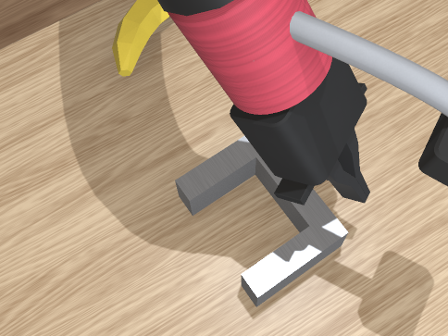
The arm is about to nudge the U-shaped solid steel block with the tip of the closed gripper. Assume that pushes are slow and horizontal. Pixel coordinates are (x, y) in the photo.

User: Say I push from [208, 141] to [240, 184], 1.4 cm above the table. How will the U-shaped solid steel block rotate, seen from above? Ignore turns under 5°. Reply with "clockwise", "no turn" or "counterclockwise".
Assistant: no turn
